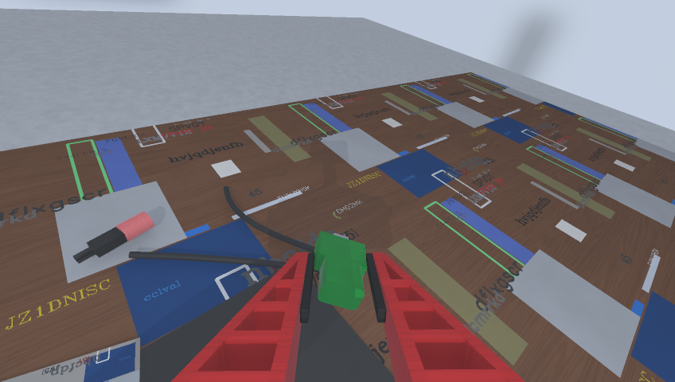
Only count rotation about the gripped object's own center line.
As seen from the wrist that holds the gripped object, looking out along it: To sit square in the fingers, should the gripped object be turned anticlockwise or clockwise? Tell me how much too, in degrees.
19° anticlockwise
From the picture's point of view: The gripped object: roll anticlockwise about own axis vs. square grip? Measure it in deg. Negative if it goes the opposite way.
-19
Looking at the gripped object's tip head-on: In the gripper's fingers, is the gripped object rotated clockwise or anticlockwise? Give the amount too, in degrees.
19° anticlockwise
